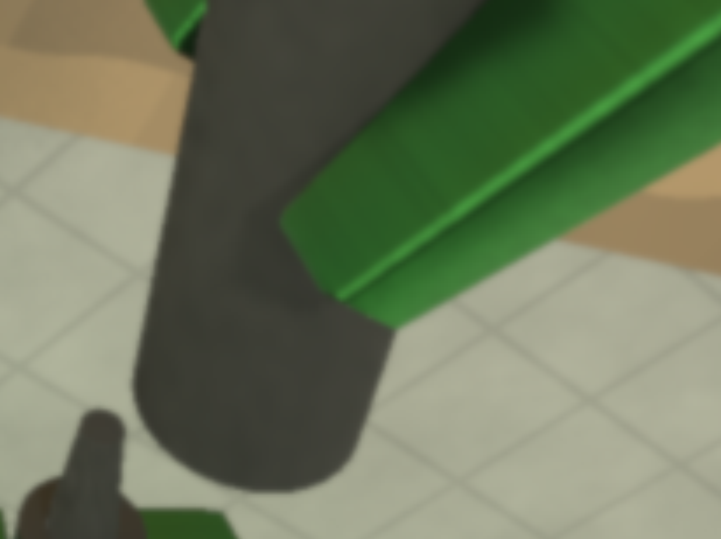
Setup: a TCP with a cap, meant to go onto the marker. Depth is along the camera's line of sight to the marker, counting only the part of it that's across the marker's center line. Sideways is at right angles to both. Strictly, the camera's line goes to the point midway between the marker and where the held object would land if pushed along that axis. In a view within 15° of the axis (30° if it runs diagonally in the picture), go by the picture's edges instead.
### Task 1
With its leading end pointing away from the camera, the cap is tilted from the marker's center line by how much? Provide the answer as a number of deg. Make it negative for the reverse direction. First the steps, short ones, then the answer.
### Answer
Leading end at (244, 402)
30 mm back along its center line: (343, 33)
If it were straight, that would be at (351, 28)
The difference has a component of 6.5 px towards the camera
At about 10.23 px/mm, that's 6.5 / 10.23 = 0.6 mm
Its rear end leans asin(0.6 / 30) = 1° that way, so its leading end points away from the camera
Answer: +1
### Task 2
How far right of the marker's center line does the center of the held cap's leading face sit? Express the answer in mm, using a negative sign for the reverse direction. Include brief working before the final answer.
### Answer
Leading end at (244, 402), marker at (102, 426)
Gap along the axis ≈ 0.3 mm
Pushed straight on, it lands at (243, 406)
Its miss has a component of 131.6 px right
Scale that way ≈ 16.13 px/mm
Offset = 131.6 / 16.13 = 8.2 mm
Answer: +8.2
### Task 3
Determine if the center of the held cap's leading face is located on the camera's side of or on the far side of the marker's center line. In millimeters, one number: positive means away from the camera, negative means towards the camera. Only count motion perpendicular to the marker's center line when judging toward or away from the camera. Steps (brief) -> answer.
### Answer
Leading end at (244, 402), marker at (102, 426)
Gap along the axis ≈ 0.3 mm
Pushed straight on, it lands at (243, 406)
Its miss has a component of 59.6 px away from the camera
Scale that way ≈ 11.66 px/mm
Offset = 59.6 / 11.66 = 5.1 mm
Answer: +5.1
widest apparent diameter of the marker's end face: 47 px
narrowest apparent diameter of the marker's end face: 35 px
